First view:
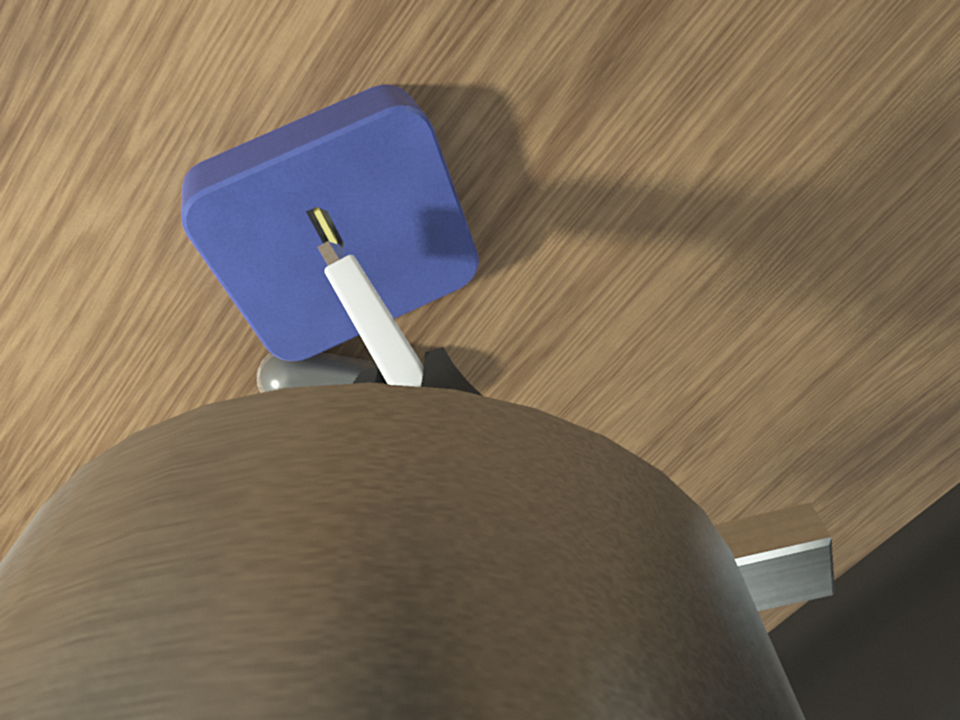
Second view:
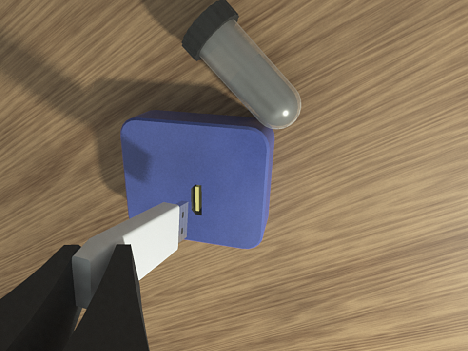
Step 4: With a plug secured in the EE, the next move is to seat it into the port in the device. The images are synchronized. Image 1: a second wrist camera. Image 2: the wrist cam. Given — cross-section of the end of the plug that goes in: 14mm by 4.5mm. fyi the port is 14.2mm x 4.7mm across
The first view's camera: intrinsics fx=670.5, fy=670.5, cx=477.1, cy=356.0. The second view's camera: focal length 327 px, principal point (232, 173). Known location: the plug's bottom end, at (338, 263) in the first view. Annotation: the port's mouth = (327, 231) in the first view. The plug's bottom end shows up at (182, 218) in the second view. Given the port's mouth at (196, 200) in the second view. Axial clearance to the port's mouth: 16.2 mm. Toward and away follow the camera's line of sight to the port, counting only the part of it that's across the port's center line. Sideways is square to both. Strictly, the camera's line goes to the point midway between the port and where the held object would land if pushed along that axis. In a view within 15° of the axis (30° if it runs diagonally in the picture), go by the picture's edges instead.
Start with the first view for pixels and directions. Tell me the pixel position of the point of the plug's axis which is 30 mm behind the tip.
(387, 347)

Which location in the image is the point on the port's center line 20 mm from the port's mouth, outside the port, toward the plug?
(340, 271)

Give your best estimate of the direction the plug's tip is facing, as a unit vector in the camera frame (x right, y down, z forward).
[-0.46, -0.65, 0.61]

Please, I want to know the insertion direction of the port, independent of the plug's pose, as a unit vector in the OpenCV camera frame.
[-0.32, -0.59, 0.74]

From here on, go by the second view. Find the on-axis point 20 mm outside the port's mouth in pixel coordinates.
(178, 223)

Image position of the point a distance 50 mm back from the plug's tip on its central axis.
(82, 282)

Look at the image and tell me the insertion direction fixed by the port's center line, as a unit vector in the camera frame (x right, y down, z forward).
[0.23, -0.35, 0.91]

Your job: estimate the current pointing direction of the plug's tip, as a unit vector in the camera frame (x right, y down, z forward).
[0.33, -0.18, 0.93]

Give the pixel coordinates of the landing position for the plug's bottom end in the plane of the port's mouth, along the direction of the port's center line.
(196, 200)

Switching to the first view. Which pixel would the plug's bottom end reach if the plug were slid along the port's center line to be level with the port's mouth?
(327, 231)

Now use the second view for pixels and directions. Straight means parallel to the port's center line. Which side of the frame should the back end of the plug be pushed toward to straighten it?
Right

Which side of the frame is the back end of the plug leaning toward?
Left

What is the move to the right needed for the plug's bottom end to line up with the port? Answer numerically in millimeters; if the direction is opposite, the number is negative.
0.0

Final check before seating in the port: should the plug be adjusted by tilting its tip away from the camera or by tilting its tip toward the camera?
It should be adjusted by tilting its tip 4° toward the camera.

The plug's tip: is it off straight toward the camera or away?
Away, by 4°.
